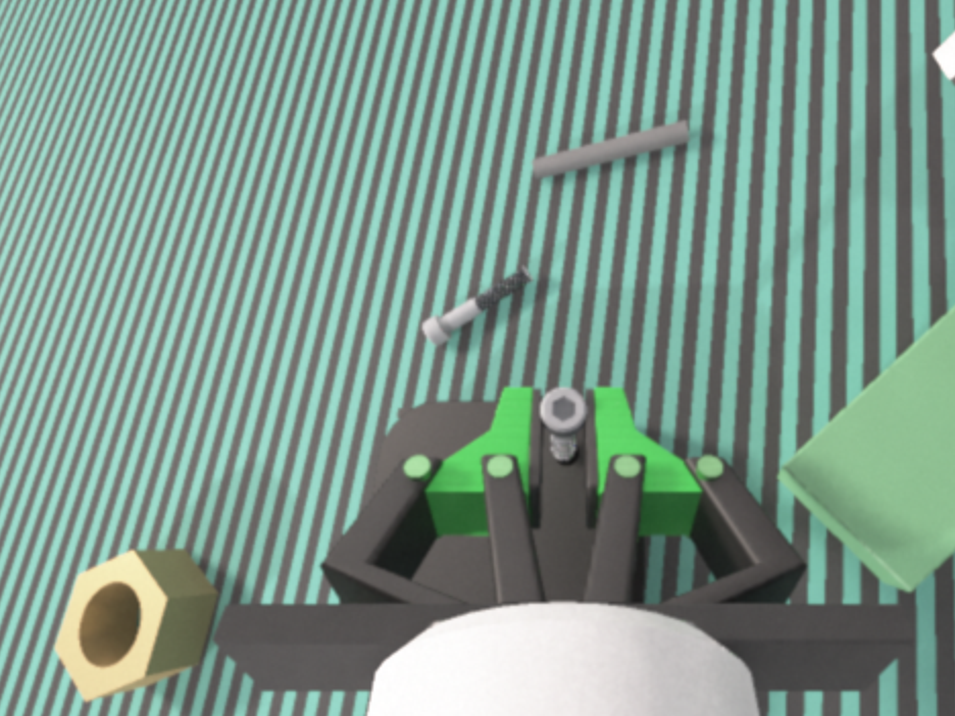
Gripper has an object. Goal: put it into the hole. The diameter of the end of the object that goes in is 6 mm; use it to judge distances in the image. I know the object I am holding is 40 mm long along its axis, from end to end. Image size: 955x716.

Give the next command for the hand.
Tilt the object's rear end 11° toward the bottom of the picture and 13° away from the viewer, pivoting on its tip. Shift the object 0.6 mm toward the bottom of the picture and 0.6 mm toward the viewer. Then slide it straight in.
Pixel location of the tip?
(563, 449)
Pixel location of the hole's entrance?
(567, 453)
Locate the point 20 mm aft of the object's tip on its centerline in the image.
(563, 431)
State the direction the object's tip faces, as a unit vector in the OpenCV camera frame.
[0.00, 0.37, 0.93]
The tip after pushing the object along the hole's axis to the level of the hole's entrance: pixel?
(566, 450)
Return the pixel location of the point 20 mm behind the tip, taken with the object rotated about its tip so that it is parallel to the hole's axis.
(539, 438)
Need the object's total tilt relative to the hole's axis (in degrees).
17°
